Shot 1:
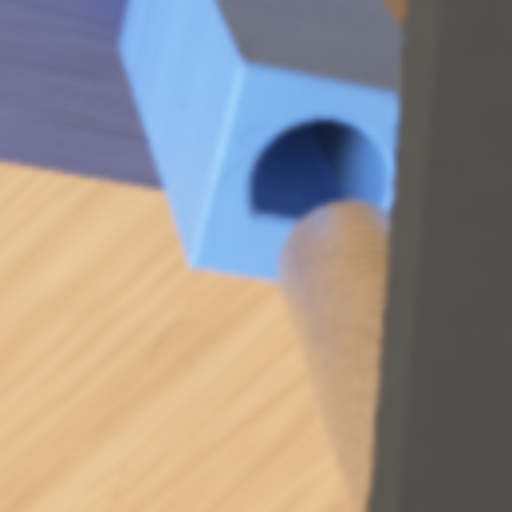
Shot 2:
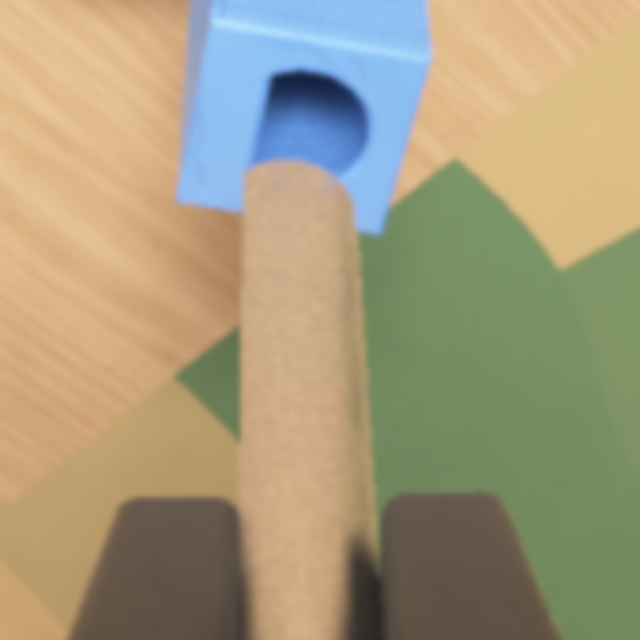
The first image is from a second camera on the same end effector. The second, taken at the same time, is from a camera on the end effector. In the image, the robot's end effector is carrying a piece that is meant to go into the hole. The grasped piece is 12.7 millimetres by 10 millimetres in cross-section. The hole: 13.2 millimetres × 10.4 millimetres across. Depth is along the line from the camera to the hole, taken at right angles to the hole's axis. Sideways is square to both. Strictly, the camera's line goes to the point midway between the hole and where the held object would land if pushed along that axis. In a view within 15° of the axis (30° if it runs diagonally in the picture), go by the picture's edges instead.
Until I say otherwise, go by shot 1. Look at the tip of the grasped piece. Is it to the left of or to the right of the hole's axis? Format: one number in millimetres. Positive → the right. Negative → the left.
-0.9
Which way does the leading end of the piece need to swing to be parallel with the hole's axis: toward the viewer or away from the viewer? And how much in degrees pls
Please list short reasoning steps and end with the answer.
Leading end at (347, 267)
10 mm back along its center line: (368, 318)
If it were straight, that would be at (372, 319)
The difference has a component of 2.4 px toward the viewer
At about 10.34 px/mm, that's 2.4 / 10.34 = 0.2 mm
Its back end leans asin(0.2 / 10) = 1° that way, so its leading end points away from the viewer
So: Toward, 1 deg
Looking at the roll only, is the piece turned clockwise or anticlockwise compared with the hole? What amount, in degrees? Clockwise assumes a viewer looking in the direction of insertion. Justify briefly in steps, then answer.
Across its leading end, its midline runs from (277, 268) to (417, 266)
Matched to the hole, that would run from (279, 254) to (414, 280)
So it's rolled about 12° anticlockwise
So: Anticlockwise, 12 deg
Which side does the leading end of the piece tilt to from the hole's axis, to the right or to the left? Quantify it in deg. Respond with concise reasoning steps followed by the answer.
Leading end at (347, 267)
10 mm back along its center line: (368, 318)
If it were straight, that would be at (372, 319)
The difference has a component of 3.3 px to the left
At about 11.86 px/mm, that's 3.3 / 11.86 = 0.3 mm
Its back end leans asin(0.3 / 10) = 2° that way, so its leading end points to the right
So: Right, 2 deg
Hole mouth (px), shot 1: (321, 187)
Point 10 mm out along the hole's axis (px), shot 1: (343, 233)
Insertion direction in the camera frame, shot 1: [-0.25, -0.52, 0.82]
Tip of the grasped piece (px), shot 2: (285, 220)
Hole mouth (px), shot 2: (300, 134)
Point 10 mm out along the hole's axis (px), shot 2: (301, 196)
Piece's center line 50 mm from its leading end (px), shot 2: (292, 625)
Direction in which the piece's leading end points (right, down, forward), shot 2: [-0.02, -0.69, 0.73]
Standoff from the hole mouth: 14.2 mm
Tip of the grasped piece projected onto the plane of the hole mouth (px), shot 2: (285, 131)
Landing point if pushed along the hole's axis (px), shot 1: (317, 201)
